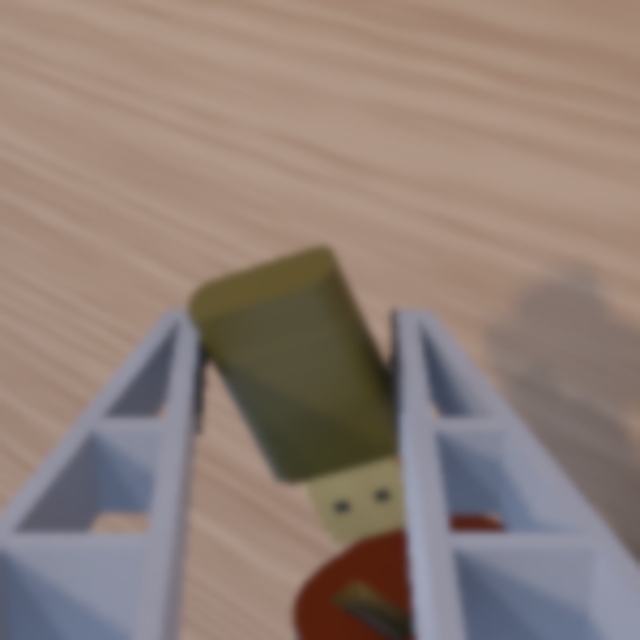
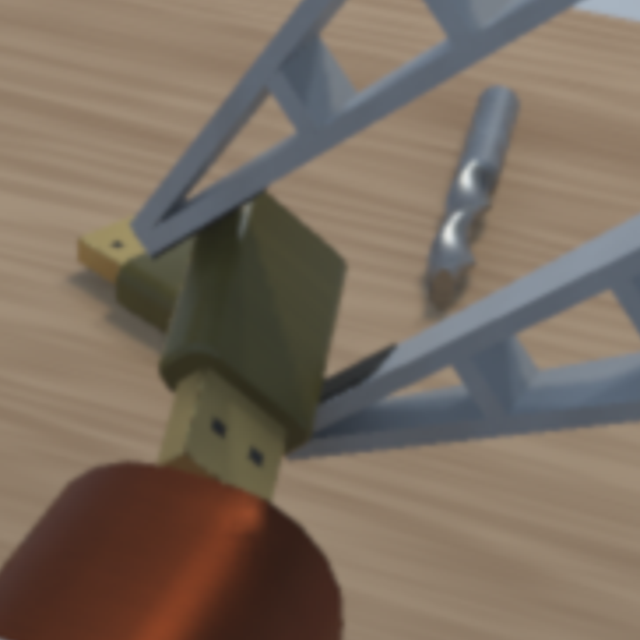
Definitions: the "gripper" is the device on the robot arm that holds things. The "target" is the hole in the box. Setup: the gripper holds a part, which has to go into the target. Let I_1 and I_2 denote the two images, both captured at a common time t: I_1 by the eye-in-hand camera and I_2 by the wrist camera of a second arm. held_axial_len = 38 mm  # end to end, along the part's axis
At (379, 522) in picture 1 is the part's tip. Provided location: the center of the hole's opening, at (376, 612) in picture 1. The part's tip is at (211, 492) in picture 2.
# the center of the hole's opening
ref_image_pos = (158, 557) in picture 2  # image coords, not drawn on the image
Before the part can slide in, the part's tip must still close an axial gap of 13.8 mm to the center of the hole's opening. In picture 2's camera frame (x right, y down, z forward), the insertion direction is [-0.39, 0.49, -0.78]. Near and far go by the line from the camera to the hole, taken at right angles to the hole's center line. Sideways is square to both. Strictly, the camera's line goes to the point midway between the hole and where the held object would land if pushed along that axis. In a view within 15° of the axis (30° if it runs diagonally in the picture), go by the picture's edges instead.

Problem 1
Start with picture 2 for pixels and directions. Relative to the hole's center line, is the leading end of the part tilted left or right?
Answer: Right
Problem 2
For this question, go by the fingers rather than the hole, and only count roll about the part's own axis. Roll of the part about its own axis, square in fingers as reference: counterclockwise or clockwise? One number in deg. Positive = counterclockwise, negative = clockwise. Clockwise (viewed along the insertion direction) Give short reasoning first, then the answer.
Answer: Across its leading end, its midline runs from (168, 459) to (254, 525)
Square in the fingers, that would run from (170, 458) to (252, 527)
So it's rolled about 3° clockwise
Answer: -3
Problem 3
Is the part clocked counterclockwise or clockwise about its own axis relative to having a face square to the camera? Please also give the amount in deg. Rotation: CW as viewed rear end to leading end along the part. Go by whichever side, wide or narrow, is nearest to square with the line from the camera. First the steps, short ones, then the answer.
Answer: Across its leading end, its midline runs from (168, 459) to (254, 525)
Square to the camera, that would run from (153, 477) to (270, 508)
So it's rolled about 34° counterclockwise
Answer: 34 degrees counterclockwise
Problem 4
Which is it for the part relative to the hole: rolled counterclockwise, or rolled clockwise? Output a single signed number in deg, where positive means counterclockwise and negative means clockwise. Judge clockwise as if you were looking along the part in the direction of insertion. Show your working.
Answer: Across its leading end, its midline runs from (168, 459) to (254, 525)
Matched to the hole, that would run from (153, 484) to (270, 501)
So it's rolled about 43° counterclockwise
Answer: 43
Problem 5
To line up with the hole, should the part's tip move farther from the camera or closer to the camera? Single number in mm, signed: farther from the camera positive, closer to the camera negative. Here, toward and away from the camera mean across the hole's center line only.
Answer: -1.4
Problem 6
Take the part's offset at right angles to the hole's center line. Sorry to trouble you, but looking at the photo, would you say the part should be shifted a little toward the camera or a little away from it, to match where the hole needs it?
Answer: toward
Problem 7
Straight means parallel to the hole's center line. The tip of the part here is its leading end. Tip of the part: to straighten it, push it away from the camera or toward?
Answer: Toward
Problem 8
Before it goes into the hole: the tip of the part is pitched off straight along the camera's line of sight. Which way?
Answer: Away from the lens
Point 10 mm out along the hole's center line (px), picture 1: (372, 552)
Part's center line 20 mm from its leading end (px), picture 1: (319, 401)
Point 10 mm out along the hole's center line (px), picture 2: (198, 501)
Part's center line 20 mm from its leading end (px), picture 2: (247, 351)
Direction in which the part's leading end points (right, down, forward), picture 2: [-0.21, 0.71, -0.67]
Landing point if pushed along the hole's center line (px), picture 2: (158, 570)
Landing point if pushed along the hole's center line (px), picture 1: (385, 606)
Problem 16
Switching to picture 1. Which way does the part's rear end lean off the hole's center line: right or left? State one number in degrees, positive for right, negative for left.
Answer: -18
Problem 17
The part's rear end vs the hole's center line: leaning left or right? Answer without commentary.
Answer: Left
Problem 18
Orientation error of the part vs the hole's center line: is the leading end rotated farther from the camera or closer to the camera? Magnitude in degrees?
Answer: 1 degree farther
